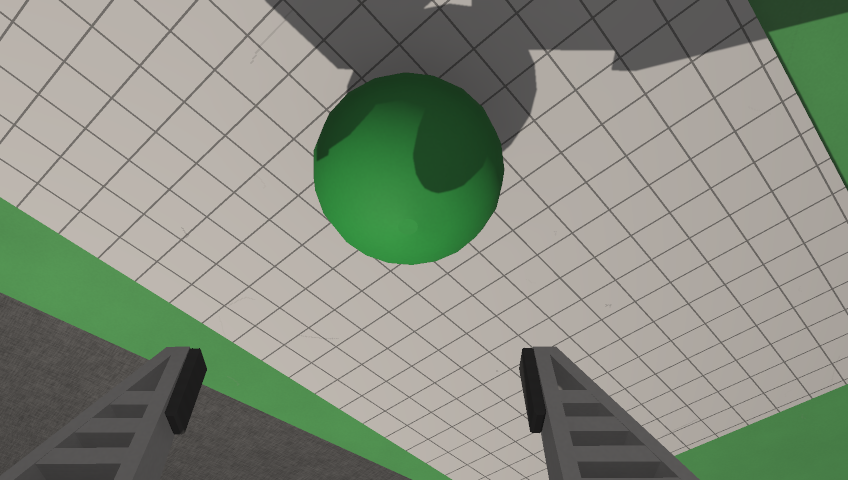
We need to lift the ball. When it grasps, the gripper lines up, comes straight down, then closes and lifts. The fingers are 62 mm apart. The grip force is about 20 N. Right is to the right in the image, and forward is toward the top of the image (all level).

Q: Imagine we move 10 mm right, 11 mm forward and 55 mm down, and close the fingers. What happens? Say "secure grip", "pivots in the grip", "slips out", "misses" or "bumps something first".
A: secure grip

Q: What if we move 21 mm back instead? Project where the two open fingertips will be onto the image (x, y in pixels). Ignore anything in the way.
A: [226, 420] and [510, 419]

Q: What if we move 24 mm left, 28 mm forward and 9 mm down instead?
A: [50, 214] and [398, 215]

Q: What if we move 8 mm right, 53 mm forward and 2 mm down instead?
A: [181, 103] and [608, 106]

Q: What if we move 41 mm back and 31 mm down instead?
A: [269, 371] and [490, 370]

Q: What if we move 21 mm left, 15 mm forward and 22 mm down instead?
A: [117, 230] and [412, 231]
